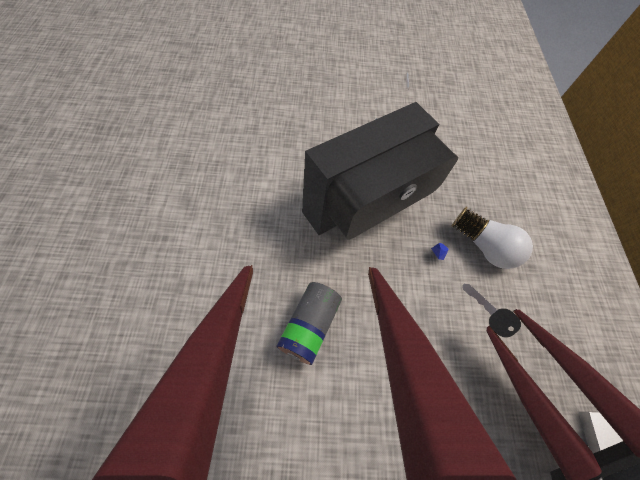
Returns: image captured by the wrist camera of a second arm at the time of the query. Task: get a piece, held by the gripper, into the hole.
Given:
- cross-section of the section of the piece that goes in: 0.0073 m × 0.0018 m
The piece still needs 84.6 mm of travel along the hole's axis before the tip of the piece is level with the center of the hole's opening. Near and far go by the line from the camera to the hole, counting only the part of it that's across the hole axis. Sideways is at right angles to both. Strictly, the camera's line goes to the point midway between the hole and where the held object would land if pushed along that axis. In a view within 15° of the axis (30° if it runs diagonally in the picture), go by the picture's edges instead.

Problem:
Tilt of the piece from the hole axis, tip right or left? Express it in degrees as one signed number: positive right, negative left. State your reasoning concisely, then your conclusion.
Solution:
Tip at [463, 284]
50 mm back along its center line: [513, 331]
If it were straight, that would be at [507, 335]
The difference has a component of 7.8 px right
At about 1.32 px/mm, that's 7.8 / 1.32 = 5.9 mm
Its tail end leans asin(5.9 / 50) = 7° that way, so its tip points left
Answer: -7

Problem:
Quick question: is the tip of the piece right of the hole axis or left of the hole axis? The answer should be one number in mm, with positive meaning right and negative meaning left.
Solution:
-16.0

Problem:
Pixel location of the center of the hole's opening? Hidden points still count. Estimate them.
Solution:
[409, 193]

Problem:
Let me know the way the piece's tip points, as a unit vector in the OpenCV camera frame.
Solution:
[-0.63, -0.68, 0.37]

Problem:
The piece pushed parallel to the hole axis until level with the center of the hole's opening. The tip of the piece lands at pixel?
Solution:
[399, 210]

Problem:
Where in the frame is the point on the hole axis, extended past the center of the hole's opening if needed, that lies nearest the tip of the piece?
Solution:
[479, 272]

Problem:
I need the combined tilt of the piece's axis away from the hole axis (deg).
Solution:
7°
